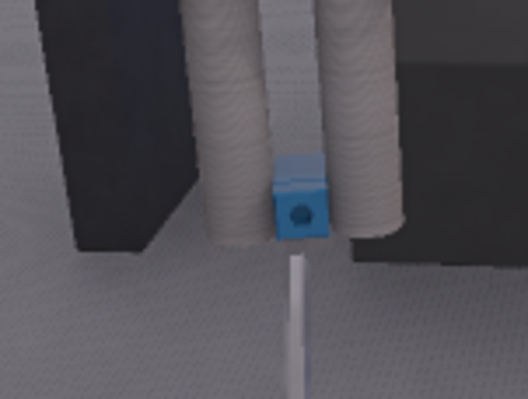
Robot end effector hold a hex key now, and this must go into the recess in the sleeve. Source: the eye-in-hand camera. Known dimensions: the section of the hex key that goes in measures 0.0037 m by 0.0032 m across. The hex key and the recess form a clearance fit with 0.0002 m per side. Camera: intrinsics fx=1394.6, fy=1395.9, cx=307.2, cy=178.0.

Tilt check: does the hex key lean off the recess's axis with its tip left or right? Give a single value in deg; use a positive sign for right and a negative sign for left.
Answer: 0
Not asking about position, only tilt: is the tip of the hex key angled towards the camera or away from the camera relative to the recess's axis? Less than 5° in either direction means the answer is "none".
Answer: none
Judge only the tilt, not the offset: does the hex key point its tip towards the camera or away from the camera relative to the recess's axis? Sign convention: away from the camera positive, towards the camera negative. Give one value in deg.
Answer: -3
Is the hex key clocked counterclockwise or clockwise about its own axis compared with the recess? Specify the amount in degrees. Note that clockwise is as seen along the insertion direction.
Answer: Unclear from this view: probably between 7° clockwise and 31° counterclockwise. I'd look again from closer, or from another side.
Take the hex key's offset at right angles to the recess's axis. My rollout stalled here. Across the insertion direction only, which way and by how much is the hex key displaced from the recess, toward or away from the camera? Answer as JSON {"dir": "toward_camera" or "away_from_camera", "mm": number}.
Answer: {"dir": "away_from_camera", "mm": 2}
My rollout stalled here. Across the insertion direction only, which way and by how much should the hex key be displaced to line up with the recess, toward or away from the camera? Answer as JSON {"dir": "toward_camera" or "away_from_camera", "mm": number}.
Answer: {"dir": "toward_camera", "mm": 2}
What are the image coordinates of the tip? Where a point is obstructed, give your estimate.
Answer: (297, 264)
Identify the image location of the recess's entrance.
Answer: (301, 215)
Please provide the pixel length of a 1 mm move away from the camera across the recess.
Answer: 5.9
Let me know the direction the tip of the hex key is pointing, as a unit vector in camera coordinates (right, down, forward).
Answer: [0.00, -0.33, 0.94]
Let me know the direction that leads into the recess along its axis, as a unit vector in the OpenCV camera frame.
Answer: [0.00, -0.28, 0.96]
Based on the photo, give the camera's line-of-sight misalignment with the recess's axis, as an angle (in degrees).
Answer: 18
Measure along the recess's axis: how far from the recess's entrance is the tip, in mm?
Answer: 18 mm
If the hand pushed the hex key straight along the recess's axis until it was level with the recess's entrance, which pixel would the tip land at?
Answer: (298, 225)
